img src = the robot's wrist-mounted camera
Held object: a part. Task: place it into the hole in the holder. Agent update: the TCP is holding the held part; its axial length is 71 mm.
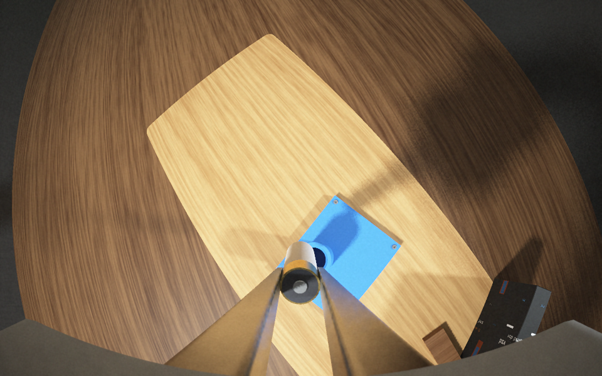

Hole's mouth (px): (313, 259)
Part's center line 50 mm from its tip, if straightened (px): (287, 256)
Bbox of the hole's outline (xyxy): [300, 247, 325, 272]
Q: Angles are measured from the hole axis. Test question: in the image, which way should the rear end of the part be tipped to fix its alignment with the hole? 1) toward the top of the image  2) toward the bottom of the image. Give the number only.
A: 1
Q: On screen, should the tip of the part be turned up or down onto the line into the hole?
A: down
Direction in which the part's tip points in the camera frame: [0.00, 0.00, 1.00]
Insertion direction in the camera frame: [0.15, 0.21, 0.97]
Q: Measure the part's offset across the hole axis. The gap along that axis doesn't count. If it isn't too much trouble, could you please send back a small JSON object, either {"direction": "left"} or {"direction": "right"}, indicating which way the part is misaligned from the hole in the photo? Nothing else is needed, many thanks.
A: {"direction": "left"}
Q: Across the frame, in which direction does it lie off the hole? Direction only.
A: left
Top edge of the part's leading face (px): (300, 241)
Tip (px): (300, 254)
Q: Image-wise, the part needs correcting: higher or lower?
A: Lower
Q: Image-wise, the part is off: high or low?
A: High
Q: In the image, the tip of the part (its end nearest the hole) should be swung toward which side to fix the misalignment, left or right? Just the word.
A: right
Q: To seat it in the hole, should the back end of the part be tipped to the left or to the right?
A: left
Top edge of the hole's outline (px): (313, 247)
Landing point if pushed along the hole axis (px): (305, 253)
